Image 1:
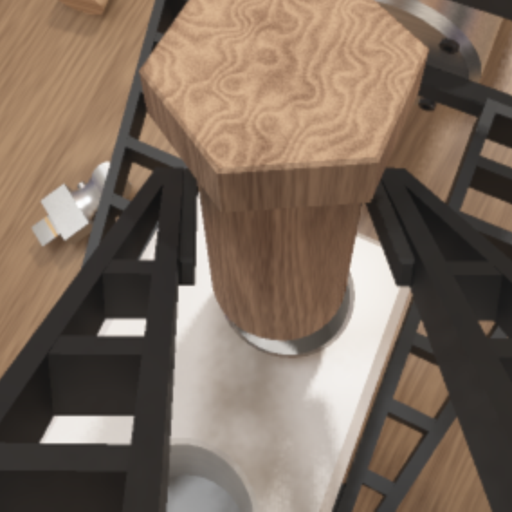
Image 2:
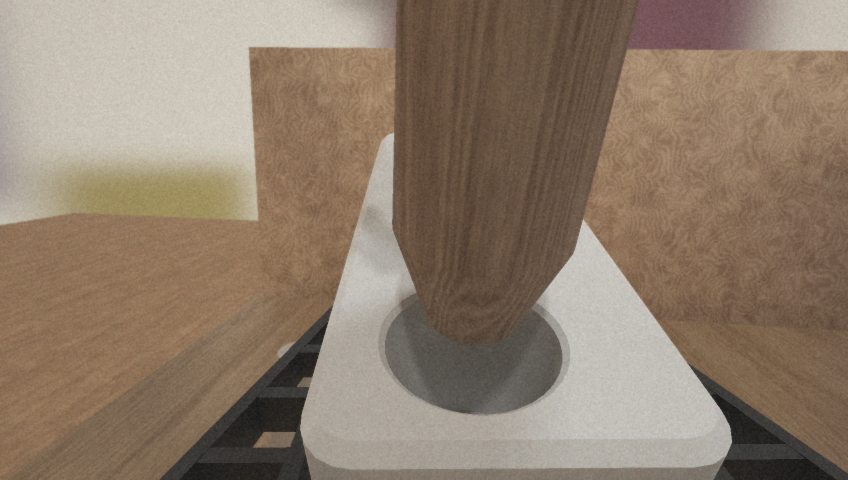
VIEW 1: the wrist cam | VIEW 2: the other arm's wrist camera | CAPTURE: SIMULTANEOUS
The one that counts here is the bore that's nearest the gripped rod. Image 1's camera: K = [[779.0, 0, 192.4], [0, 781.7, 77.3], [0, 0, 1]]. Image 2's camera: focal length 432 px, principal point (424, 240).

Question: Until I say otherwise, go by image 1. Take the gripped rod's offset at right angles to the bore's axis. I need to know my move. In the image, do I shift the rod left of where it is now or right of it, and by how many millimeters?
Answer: Right of it, 1 mm

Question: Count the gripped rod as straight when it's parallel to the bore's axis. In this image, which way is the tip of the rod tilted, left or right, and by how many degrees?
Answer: Right, 3 degrees

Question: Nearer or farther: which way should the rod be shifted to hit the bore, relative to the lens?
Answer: Farther

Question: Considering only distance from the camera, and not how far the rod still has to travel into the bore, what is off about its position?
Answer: It is too close to the camera
